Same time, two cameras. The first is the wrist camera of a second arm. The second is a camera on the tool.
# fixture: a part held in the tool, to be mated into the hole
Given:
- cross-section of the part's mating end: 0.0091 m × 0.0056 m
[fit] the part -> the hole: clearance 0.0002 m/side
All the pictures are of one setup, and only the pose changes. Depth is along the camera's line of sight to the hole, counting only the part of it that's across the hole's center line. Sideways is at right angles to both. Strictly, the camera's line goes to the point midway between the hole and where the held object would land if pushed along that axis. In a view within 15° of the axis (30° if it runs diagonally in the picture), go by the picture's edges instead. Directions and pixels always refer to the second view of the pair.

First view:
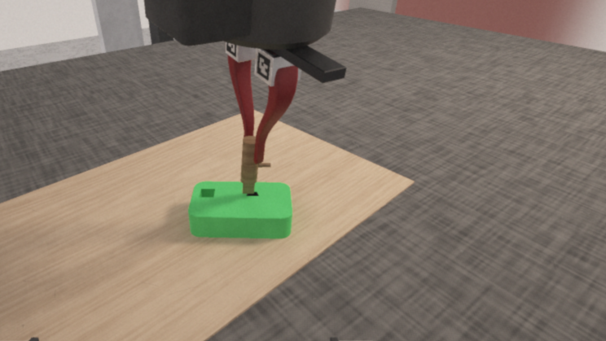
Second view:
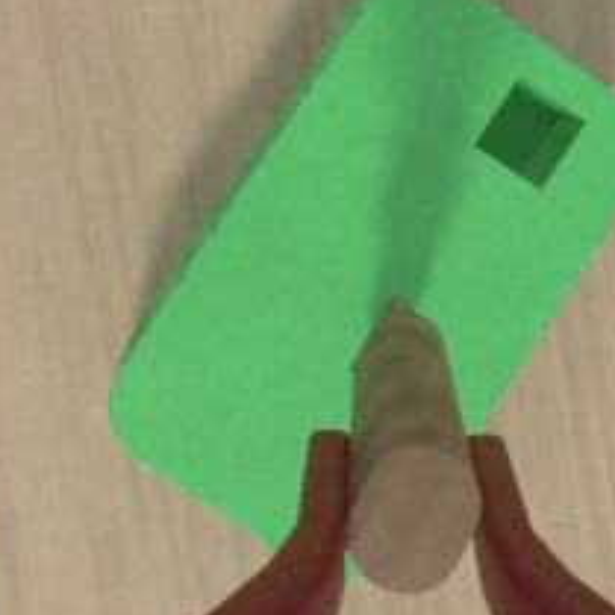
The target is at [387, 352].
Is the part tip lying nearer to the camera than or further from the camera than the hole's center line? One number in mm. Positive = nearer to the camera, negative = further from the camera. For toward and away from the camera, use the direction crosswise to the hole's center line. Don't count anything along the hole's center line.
3.2

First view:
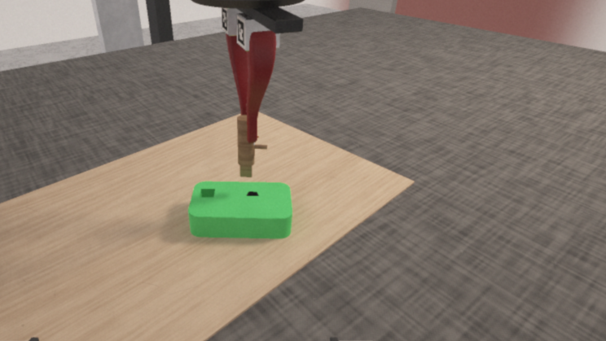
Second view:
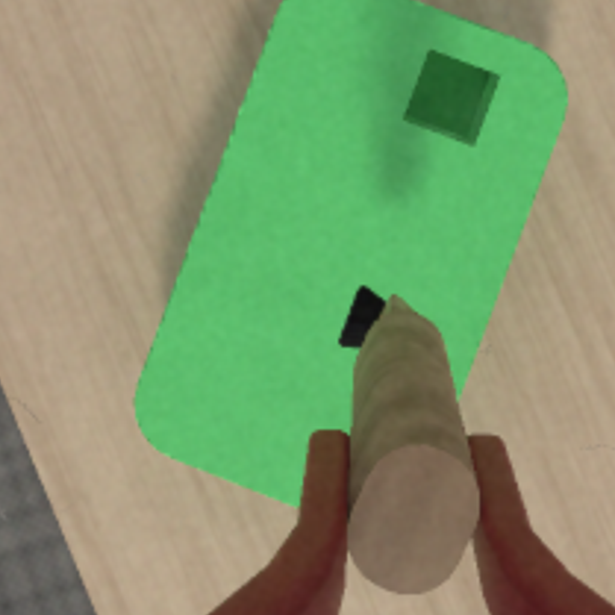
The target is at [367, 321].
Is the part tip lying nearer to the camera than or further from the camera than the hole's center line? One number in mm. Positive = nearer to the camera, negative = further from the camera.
3.5
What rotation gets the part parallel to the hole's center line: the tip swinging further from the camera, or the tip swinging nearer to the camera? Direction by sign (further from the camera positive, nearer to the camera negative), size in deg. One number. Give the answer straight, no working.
0

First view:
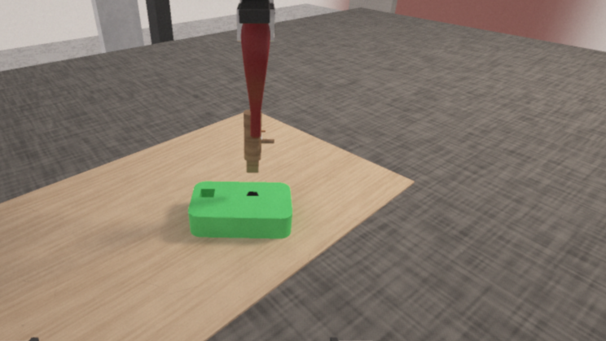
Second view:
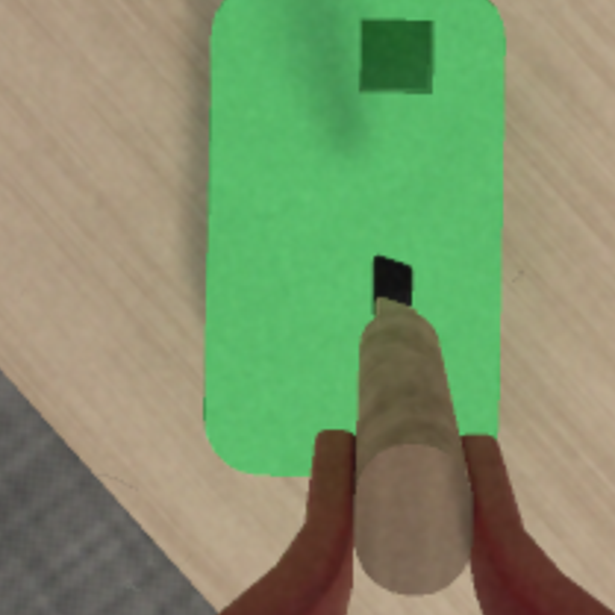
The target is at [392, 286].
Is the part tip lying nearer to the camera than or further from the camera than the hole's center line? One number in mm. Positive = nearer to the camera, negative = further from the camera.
0.0
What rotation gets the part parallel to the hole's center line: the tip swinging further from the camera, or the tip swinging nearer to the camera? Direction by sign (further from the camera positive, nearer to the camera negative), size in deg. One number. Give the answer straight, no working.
0

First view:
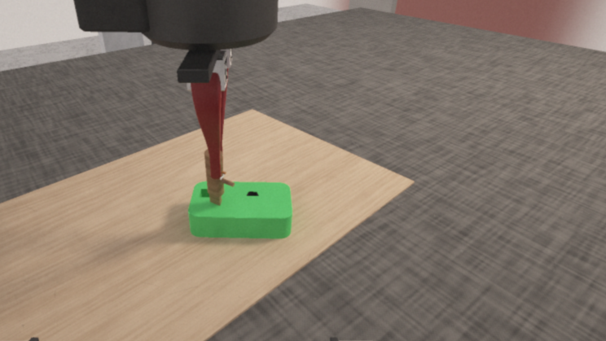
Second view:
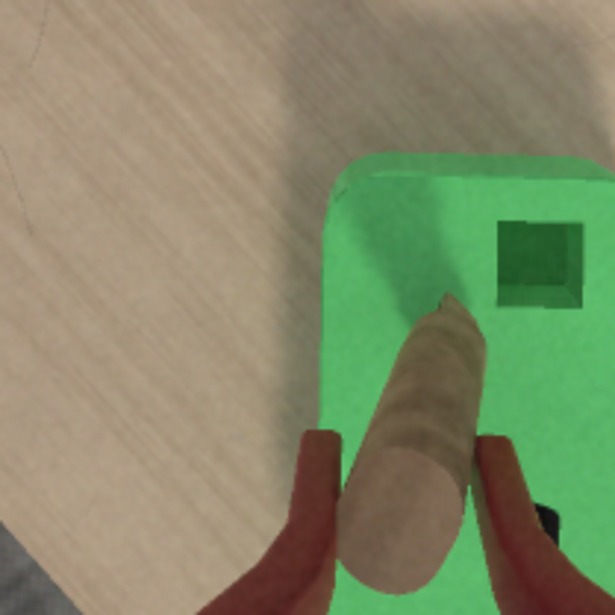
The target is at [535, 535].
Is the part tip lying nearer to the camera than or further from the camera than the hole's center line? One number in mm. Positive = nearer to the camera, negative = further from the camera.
28.8

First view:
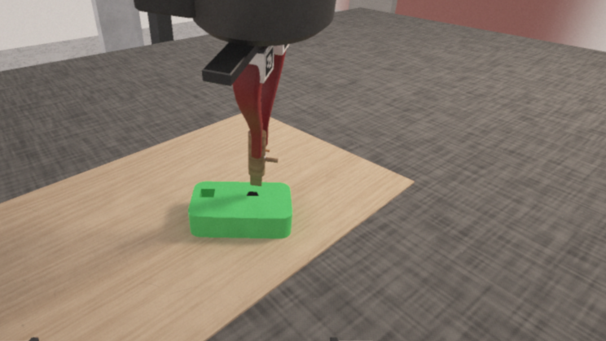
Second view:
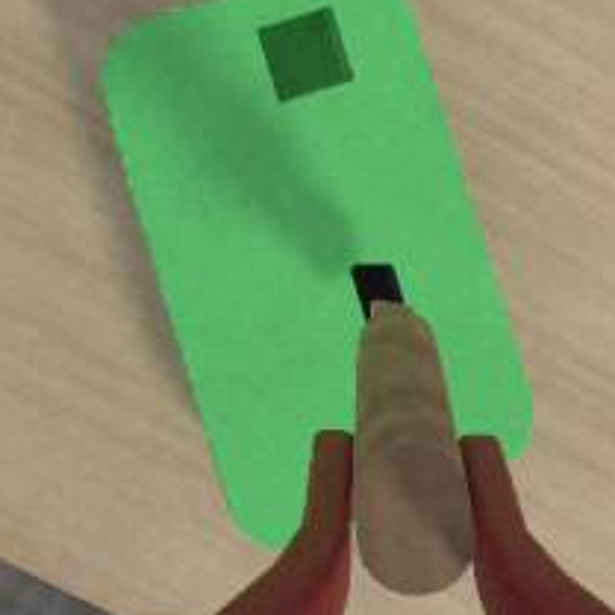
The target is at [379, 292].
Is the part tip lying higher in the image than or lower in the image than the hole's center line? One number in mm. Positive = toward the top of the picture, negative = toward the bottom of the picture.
-2.9
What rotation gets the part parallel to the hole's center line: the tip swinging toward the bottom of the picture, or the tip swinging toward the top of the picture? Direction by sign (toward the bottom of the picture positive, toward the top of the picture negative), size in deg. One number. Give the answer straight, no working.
3
